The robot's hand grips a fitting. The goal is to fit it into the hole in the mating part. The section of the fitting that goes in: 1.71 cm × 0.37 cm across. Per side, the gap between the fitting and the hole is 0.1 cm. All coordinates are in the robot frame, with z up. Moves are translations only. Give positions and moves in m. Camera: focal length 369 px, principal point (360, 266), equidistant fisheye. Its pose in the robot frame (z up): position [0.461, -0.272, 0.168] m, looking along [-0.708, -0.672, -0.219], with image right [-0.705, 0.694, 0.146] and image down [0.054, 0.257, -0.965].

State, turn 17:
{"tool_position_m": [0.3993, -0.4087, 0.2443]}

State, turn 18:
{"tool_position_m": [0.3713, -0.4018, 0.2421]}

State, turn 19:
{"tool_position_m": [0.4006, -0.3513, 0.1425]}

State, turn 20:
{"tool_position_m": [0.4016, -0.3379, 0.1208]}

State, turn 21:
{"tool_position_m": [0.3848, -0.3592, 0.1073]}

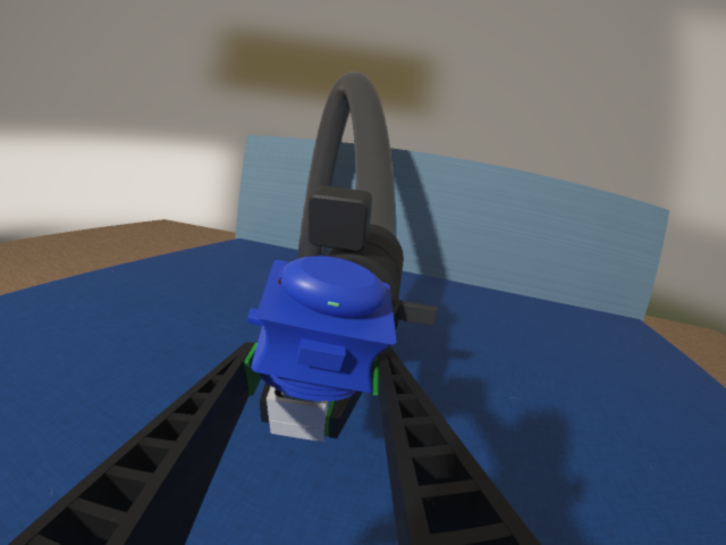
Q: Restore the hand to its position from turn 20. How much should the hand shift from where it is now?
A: [0.0168, 0.0213, 0.0135]

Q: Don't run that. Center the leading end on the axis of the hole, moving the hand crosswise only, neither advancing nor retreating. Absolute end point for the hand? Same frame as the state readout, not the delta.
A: [0.3845, -0.3632, 0.1080]

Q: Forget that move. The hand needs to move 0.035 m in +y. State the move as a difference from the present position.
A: [0.0000, 0.0350, 0.0000]
